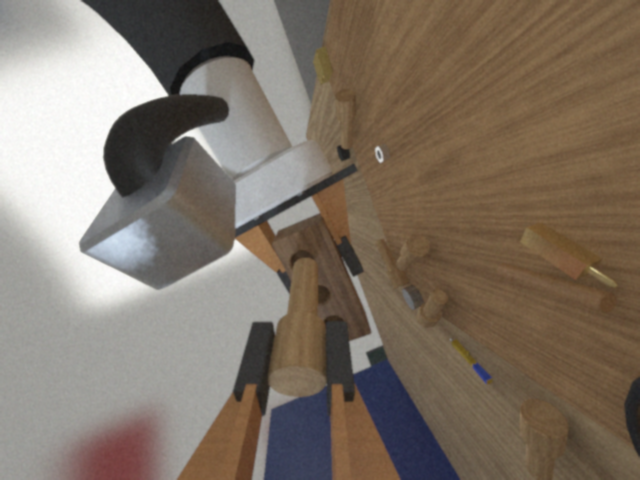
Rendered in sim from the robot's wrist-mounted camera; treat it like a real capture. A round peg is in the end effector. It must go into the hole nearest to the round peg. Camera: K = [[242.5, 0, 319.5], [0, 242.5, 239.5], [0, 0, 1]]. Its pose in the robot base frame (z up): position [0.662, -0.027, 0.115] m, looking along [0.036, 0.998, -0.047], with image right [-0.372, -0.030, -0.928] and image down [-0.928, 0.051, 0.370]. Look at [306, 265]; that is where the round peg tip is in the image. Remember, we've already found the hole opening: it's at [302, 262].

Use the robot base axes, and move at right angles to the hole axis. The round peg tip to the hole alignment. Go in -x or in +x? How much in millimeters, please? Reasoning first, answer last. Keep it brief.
Move right ≈ -2.8 mm, along [-0.46, 0.03, -0.89]
Move away from the camera ≈ 0.3 mm, along [-0.81, 0.40, 0.43]
x: -2.8 × -0.46 + 0.3 × -0.81 = 1.0 mm
Answer: 1.0 mm +x
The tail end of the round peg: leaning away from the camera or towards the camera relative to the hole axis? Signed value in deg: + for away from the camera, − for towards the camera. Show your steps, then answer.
If it were straight, the round peg would be seen about 27° from end-on
It's seen about 38° from end-on
Its tail end leans 38 - 27 = 11° away from the camera, so its leading end points towards the camera
Answer: 11
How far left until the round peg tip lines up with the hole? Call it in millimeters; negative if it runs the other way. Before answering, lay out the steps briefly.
Leading end at [306, 265], hole at [302, 262]
Gap along the axis ≈ 5.5 mm
Pushed straight in, it lands at [306, 262]
Its miss has a component of 4.0 px right
Scale that way ≈ 1.46 px/mm
Offset = 4.0 / 1.46 = 2.7 mm
Answer: 2.7
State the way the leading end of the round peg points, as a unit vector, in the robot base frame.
[0.52, 0.82, -0.24]
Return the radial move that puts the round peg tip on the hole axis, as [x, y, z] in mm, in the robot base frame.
[1.0, 0.0, 2.6]
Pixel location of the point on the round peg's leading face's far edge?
[305, 273]
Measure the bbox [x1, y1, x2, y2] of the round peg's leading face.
[296, 258, 315, 273]
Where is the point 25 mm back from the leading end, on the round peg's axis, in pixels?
[303, 293]
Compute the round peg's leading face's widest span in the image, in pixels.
19
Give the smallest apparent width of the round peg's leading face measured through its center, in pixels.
15
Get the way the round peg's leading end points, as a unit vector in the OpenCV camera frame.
[0.00, -0.53, 0.85]
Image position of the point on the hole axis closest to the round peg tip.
[301, 266]
